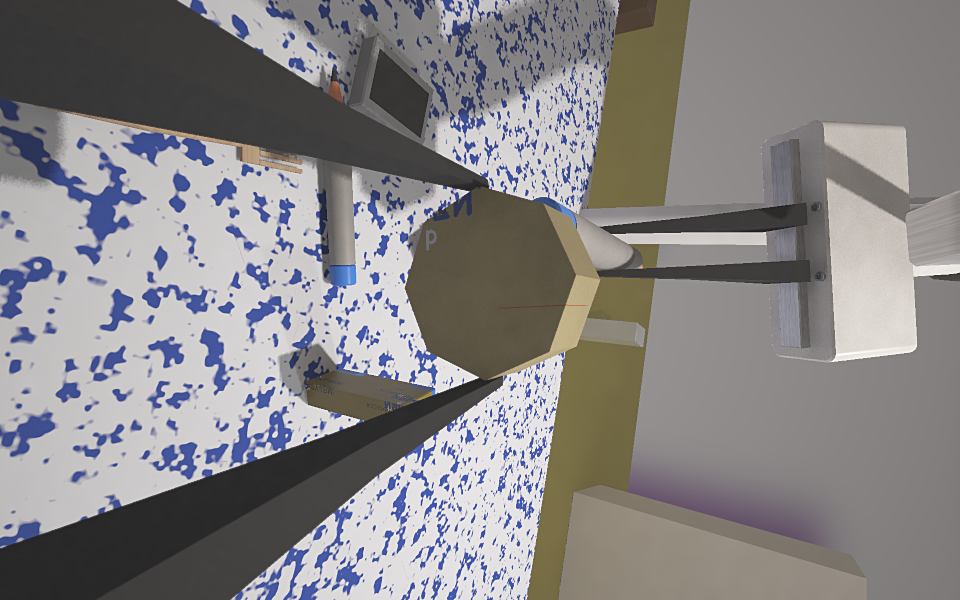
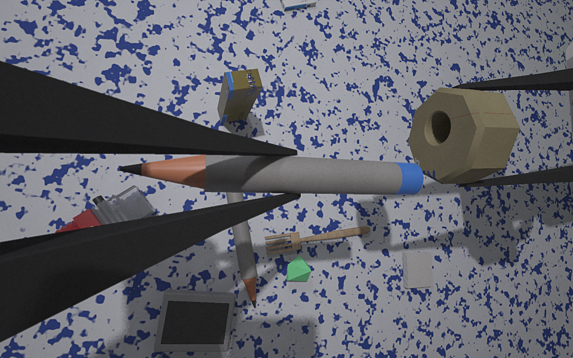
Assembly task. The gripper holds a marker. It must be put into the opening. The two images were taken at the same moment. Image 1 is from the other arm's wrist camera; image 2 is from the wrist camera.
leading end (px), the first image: (538, 220)
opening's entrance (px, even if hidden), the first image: (518, 298)
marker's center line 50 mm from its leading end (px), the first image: (590, 245)
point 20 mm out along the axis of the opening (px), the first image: (543, 300)
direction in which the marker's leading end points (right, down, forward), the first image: [-0.54, -0.07, -0.84]
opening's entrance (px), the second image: (436, 128)
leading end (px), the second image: (412, 179)
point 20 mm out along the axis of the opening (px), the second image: (404, 127)
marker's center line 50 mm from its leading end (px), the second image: (324, 176)
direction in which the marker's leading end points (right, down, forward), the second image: [0.95, 0.03, 0.30]
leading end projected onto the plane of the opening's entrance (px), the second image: (439, 178)
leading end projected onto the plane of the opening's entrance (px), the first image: (517, 211)
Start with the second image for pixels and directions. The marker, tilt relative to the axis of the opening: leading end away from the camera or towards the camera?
away
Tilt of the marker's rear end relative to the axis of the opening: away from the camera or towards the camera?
towards
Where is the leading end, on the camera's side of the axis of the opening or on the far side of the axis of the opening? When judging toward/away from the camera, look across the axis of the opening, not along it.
camera's side
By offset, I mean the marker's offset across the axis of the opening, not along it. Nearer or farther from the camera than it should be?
nearer
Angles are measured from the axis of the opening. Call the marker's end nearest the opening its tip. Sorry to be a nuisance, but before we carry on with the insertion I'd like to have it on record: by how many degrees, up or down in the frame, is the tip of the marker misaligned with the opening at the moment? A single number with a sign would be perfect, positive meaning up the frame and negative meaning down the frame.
-3°
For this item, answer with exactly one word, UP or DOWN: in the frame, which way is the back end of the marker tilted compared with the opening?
UP
